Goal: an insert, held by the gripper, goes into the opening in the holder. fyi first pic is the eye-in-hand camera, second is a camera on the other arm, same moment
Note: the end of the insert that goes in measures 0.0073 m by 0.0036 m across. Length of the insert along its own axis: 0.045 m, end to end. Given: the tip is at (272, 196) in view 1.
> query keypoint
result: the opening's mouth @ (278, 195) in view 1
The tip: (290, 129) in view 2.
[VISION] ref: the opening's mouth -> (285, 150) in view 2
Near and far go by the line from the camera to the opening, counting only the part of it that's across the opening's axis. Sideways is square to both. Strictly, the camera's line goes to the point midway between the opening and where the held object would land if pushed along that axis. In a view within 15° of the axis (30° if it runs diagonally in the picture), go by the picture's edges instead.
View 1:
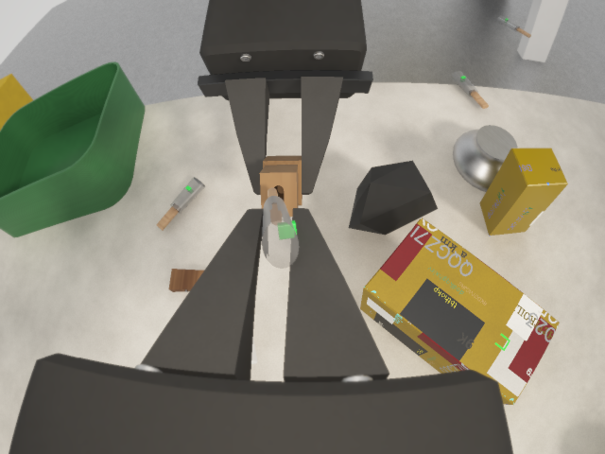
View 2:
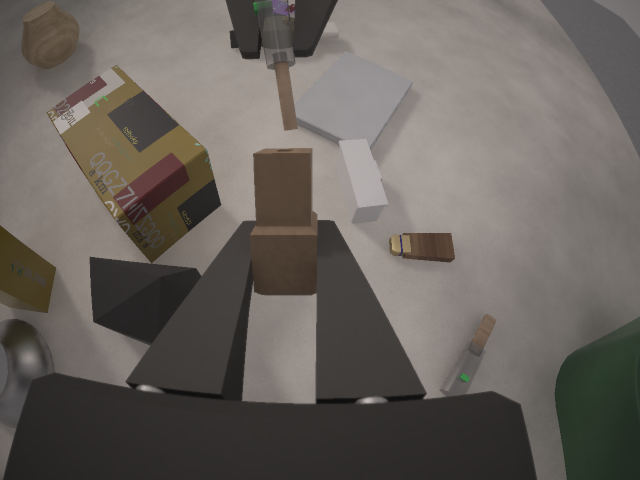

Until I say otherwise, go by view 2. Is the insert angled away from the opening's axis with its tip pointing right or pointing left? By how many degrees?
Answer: right, 8.0°
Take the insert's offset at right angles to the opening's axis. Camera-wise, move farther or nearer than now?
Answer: Farther
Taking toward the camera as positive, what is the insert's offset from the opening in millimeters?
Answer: 1.0 mm
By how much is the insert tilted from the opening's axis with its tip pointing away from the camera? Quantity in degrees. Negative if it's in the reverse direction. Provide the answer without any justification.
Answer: -1.8
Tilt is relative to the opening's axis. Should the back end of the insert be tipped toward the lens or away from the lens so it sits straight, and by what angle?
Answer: Toward the lens, 1.8°
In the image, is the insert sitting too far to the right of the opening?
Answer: Yes
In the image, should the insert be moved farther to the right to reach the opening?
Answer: No
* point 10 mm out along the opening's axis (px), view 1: (276, 202)
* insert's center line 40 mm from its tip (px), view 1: (279, 237)
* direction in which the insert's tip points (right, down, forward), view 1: [-0.13, -0.34, 0.93]
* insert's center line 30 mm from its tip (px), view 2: (275, 24)
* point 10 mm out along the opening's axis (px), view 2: (284, 113)
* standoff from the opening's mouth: 5.6 mm
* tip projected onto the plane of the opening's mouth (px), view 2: (291, 150)
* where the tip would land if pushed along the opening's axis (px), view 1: (274, 193)
